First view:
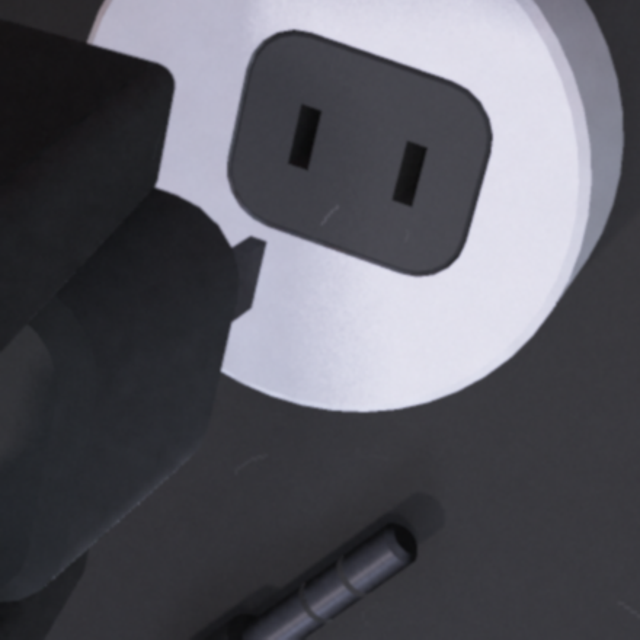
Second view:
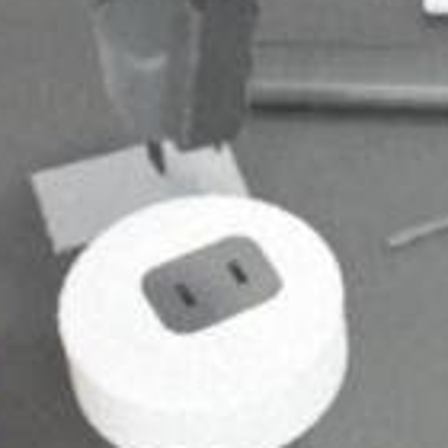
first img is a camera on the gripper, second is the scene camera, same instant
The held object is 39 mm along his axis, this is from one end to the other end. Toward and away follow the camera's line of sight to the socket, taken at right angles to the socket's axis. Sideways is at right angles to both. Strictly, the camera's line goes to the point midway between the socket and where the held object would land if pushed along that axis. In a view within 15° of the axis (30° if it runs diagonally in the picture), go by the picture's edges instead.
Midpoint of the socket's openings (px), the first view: [357, 155]
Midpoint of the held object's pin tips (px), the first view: [184, 246]
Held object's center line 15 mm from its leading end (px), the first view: [93, 298]
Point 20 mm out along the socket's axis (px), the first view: [287, 199]
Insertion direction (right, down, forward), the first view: [0.18, -0.30, 0.94]
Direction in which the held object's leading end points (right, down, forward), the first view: [0.18, -0.29, 0.94]
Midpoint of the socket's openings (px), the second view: [211, 283]
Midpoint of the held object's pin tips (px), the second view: [186, 155]
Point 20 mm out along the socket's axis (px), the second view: [201, 223]
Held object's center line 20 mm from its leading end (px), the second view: [174, 86]
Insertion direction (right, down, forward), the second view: [-0.02, 0.67, 0.74]
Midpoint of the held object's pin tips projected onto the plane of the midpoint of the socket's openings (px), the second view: [206, 282]
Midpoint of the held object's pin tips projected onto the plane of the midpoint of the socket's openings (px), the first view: [352, 146]
